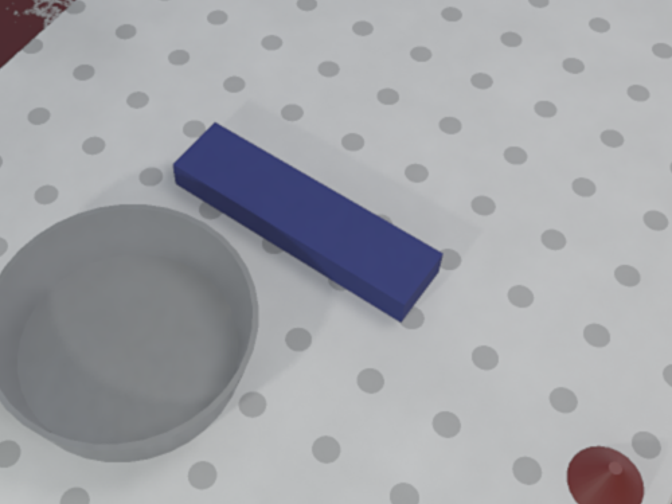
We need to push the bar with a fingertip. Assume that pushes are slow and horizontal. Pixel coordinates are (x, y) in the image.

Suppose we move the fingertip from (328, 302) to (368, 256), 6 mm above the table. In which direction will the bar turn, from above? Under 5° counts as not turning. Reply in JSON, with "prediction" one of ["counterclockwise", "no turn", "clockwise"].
{"prediction": "counterclockwise"}
